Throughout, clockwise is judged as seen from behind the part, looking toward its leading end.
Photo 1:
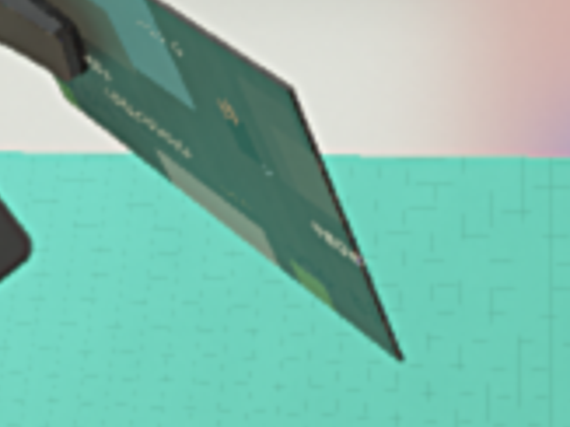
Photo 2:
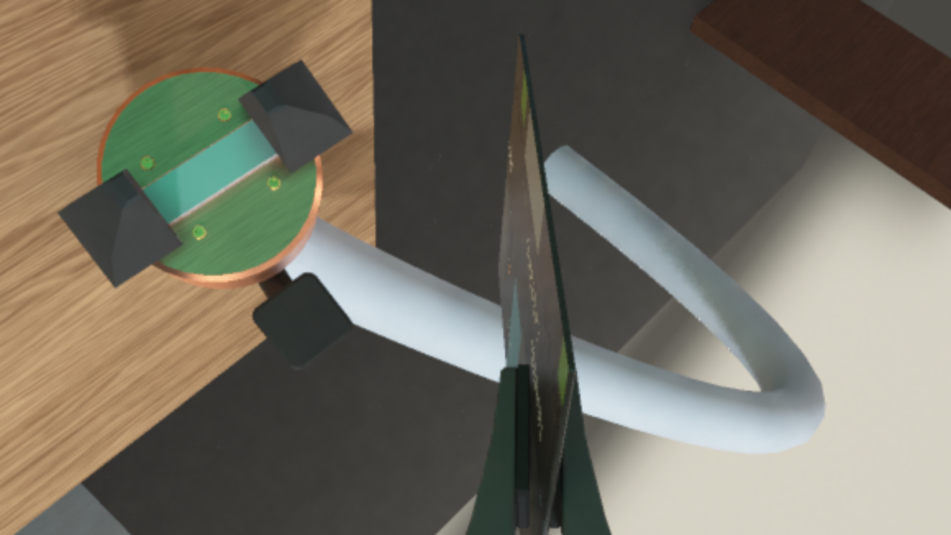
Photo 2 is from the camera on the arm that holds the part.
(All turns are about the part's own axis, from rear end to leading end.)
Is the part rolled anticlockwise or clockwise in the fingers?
Clockwise

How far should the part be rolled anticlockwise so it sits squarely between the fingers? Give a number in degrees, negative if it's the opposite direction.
6
